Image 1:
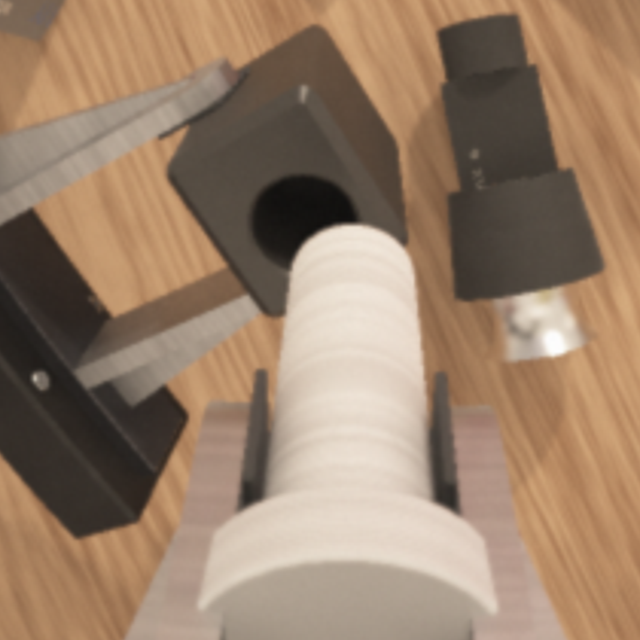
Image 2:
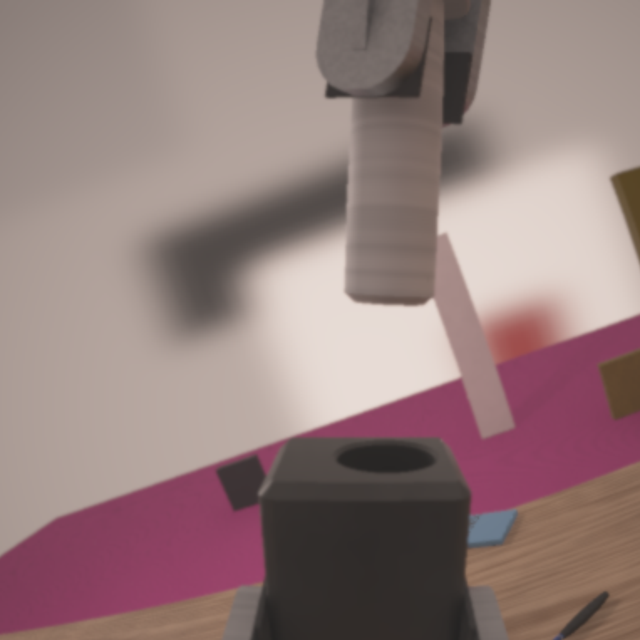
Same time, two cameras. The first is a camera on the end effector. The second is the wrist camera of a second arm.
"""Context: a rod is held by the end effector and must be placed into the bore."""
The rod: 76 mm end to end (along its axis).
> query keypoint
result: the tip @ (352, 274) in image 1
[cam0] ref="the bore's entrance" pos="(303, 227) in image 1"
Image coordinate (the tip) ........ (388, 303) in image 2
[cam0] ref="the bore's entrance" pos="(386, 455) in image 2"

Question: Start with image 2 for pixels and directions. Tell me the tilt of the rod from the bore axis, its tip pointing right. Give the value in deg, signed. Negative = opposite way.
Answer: -2
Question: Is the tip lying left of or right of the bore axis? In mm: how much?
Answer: 0.3 mm right
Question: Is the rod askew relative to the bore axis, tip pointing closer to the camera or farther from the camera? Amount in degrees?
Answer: 1 deg farther
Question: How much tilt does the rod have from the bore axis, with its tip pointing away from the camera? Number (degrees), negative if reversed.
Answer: 1
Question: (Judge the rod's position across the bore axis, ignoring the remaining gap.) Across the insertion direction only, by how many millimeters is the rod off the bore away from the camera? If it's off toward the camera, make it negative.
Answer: +10.4 mm
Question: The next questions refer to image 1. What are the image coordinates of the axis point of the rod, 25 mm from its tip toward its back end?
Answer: (351, 363)
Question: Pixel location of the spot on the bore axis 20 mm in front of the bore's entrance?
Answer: (297, 274)
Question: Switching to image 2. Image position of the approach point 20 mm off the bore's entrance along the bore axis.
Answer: (387, 354)
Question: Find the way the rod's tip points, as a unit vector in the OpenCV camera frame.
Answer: [-0.04, 0.97, 0.24]
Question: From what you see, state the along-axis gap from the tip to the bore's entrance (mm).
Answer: 29.4
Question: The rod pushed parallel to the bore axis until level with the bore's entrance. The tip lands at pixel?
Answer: (387, 440)
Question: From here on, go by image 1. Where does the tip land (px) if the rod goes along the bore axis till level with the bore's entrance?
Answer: (354, 203)
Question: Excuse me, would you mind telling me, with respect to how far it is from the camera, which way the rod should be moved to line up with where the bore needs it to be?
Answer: Farther from the camera
